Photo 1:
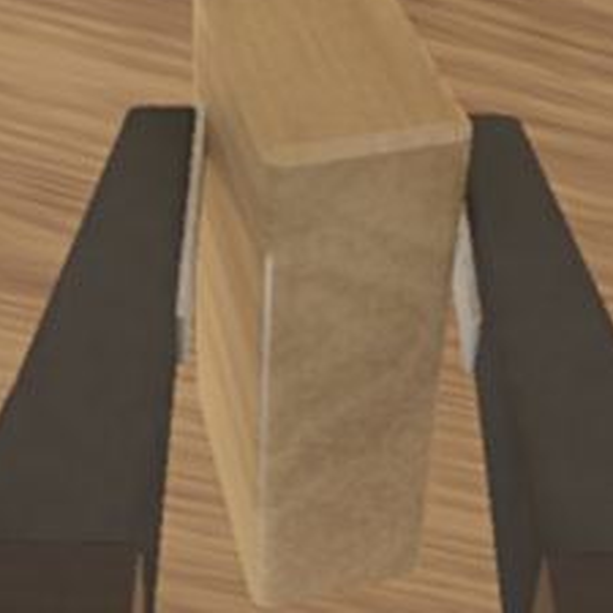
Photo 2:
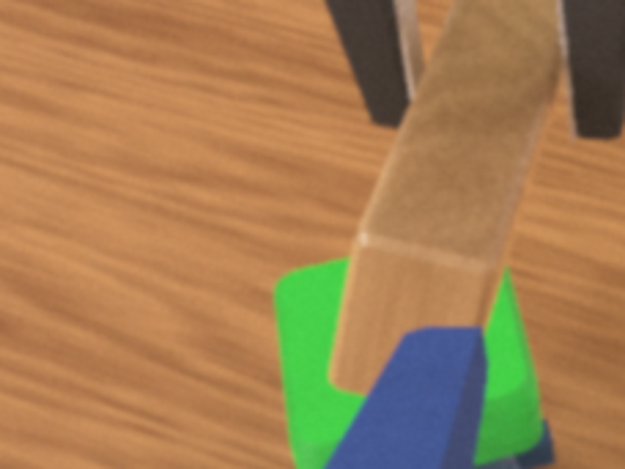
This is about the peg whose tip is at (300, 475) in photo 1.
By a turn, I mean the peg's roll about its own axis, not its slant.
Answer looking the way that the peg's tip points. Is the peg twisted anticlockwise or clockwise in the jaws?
Anticlockwise
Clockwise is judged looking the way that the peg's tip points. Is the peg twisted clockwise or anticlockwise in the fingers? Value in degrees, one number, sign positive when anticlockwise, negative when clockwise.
15
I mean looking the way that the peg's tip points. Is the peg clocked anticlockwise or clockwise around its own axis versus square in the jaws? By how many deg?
15° anticlockwise
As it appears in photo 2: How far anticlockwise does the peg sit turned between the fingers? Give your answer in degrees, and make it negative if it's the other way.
-15
